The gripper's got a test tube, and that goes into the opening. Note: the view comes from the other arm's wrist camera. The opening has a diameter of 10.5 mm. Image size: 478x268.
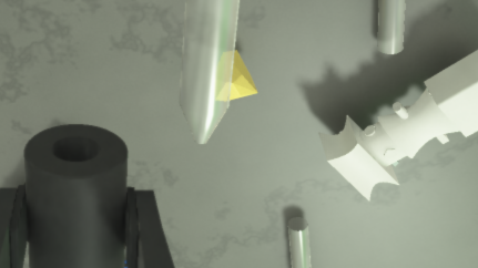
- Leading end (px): (200, 140)
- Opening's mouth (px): (75, 148)
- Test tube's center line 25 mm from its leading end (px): (210, 16)
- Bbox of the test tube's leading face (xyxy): [194, 137, 206, 144]
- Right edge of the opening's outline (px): (100, 149)
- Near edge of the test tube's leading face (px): (201, 144)
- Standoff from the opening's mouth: 10.3 mm
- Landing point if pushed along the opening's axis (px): (196, 186)
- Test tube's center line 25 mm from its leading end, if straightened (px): (210, 16)
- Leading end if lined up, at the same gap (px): (75, 106)

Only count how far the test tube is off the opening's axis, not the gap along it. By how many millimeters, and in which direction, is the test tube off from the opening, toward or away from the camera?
11.9 mm toward the camera

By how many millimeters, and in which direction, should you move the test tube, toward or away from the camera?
11.9 mm away from the camera
